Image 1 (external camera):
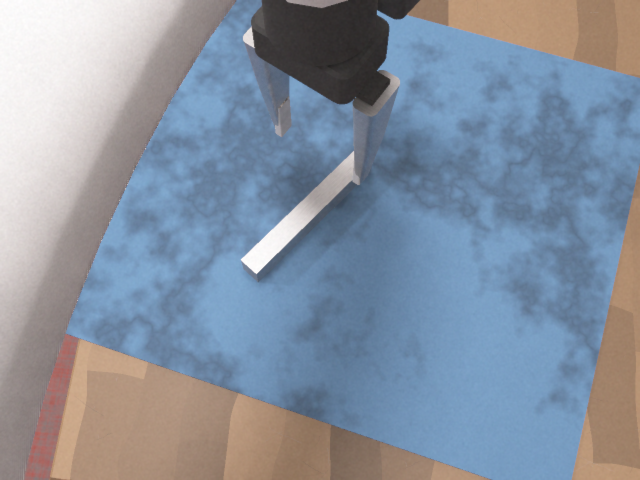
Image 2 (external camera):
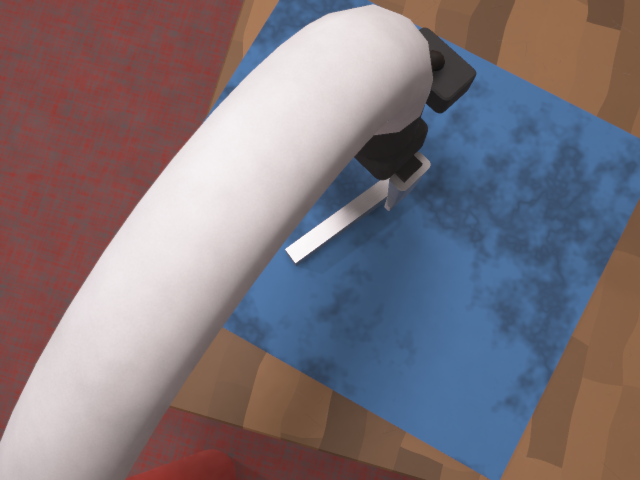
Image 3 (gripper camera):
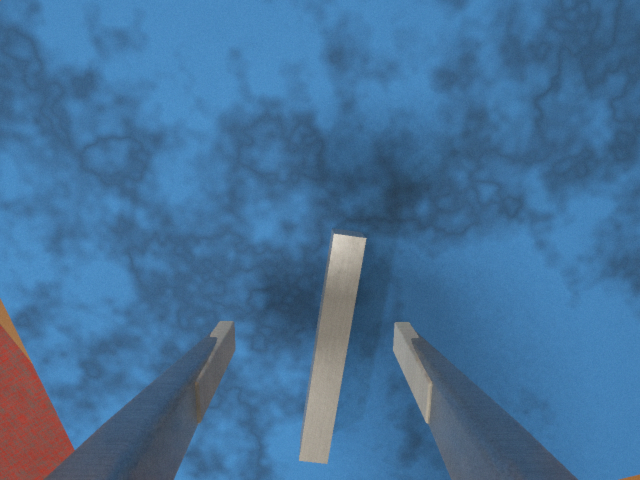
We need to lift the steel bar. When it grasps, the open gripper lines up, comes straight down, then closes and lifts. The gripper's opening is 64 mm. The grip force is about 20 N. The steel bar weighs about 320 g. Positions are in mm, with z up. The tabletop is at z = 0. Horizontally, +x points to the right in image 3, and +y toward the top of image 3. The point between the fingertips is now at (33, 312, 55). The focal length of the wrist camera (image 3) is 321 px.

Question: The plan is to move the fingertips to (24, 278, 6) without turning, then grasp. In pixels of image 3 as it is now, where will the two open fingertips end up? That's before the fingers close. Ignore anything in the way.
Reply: (243, 350) and (355, 350)

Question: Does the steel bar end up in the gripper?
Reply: Yes.

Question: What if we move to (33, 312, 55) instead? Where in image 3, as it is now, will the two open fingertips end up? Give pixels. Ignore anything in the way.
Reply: (235, 335) and (393, 336)

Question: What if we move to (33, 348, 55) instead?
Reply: (230, 247) and (397, 249)
